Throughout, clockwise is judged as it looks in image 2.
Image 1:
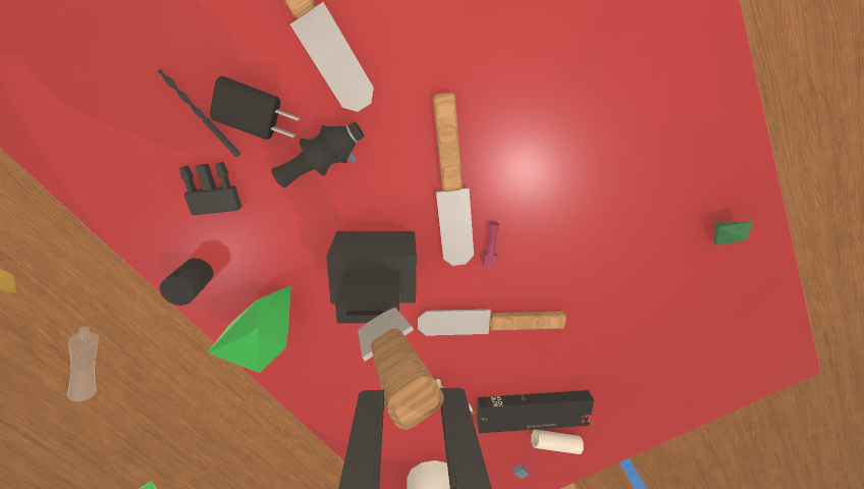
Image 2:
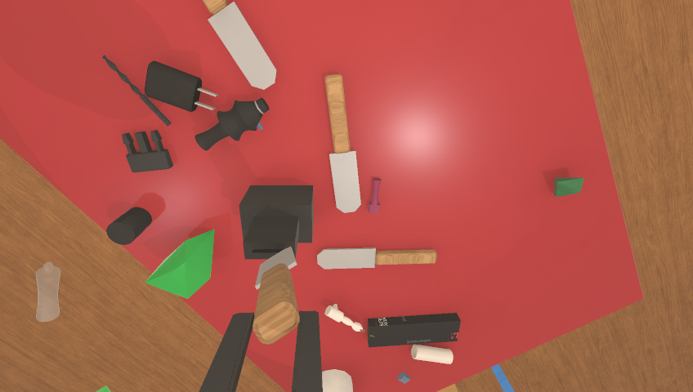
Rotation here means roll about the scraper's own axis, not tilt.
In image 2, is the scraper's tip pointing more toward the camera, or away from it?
away

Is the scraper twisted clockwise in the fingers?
no

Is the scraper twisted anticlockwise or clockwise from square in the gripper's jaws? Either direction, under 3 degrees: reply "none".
anticlockwise
